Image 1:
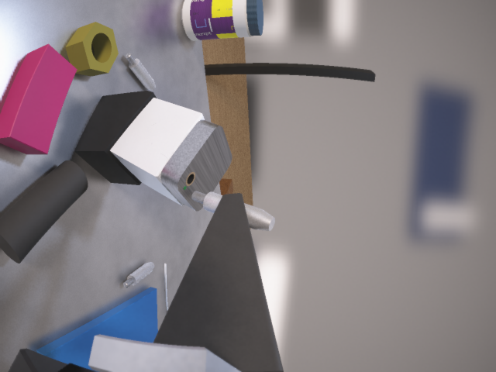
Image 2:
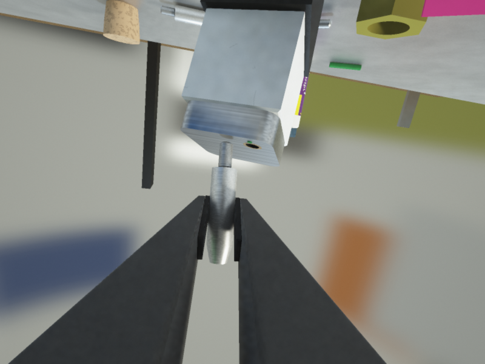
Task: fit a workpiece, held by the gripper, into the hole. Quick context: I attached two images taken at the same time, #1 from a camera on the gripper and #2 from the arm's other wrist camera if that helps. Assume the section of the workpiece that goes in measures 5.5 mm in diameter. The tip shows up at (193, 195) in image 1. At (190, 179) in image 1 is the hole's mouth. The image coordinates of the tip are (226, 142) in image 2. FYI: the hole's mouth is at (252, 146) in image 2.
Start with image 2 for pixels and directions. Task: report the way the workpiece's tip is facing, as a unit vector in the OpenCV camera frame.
[0.07, -0.99, 0.08]
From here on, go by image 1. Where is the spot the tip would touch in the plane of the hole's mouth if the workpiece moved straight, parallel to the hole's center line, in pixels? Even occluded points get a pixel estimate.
(191, 193)
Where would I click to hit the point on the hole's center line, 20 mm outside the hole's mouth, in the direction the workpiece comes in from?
(221, 194)
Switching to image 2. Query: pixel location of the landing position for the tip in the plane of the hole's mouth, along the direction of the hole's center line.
(227, 138)
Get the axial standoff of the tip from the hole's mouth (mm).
1.8 mm
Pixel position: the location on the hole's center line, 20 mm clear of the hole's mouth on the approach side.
(240, 191)
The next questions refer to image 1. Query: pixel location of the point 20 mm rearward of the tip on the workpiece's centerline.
(222, 206)
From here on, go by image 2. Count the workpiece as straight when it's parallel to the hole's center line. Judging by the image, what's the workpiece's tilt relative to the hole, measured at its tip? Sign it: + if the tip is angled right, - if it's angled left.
-11°
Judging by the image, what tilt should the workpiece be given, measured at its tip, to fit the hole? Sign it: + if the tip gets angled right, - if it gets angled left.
11°
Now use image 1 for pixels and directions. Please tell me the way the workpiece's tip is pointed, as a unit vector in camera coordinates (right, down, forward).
[-0.86, -0.27, 0.44]
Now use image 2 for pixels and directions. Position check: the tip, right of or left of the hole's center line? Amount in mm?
Left, 10.8 mm
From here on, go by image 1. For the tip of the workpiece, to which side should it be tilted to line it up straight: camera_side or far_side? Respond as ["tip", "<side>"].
["tip", "camera_side"]
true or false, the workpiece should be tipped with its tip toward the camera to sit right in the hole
true
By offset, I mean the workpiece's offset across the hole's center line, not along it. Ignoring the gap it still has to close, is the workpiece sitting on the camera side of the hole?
No
